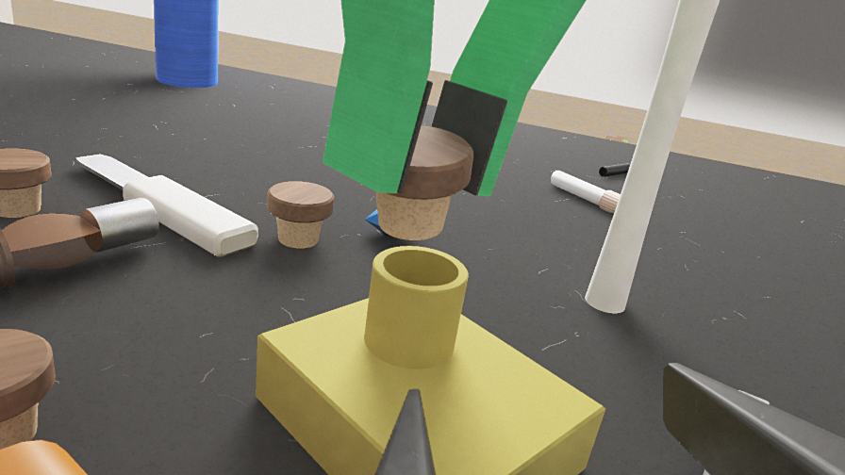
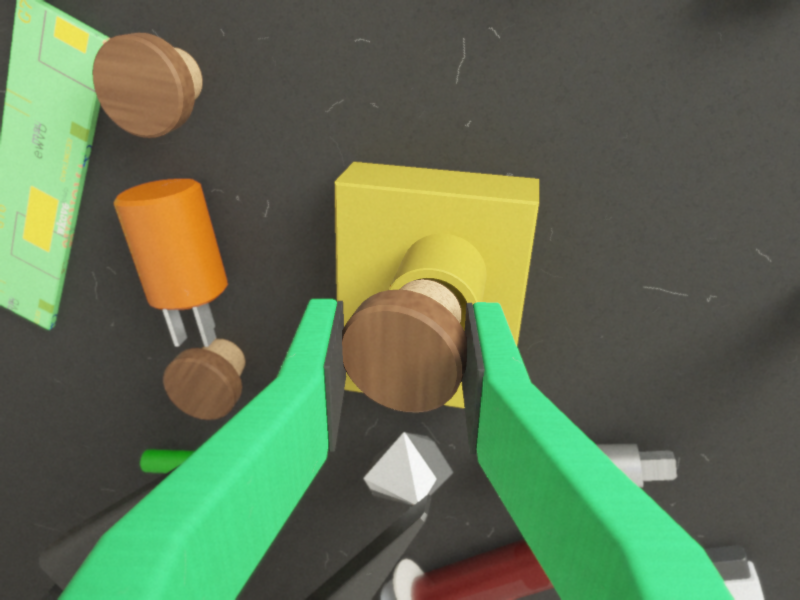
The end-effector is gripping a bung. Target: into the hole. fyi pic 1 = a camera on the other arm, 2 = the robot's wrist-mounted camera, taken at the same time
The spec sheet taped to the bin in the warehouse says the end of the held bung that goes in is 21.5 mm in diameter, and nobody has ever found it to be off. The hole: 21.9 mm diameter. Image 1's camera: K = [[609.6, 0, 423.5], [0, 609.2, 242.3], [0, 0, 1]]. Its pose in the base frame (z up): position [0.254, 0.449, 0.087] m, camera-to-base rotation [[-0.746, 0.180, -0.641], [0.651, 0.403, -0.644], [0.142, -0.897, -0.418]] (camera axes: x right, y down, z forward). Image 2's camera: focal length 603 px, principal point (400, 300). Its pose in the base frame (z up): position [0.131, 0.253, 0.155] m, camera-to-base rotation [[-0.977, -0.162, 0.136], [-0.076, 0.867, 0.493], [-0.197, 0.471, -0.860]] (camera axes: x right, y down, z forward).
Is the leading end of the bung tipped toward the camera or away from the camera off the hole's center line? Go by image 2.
toward
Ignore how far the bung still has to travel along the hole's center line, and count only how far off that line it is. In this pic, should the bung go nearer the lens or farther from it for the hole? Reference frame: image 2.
Farther
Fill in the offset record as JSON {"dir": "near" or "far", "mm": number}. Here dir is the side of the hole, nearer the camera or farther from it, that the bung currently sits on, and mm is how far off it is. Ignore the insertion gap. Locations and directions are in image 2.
{"dir": "near", "mm": 6.6}
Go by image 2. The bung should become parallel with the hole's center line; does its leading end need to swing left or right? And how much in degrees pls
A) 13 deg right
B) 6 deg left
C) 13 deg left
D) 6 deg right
B
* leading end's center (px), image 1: (410, 223)
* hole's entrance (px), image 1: (421, 266)
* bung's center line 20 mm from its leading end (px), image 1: (416, 158)
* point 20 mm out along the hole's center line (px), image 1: (431, 202)
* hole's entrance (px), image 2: (431, 312)
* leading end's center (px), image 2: (427, 310)
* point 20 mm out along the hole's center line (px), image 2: (419, 350)
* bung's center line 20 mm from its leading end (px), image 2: (403, 353)
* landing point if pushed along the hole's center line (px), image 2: (433, 291)
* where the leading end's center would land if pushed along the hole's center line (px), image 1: (406, 257)
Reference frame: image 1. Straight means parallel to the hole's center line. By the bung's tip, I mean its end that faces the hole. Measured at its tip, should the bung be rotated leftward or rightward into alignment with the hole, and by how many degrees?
Leftward, 3°
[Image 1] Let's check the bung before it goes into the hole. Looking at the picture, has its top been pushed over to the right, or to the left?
Left
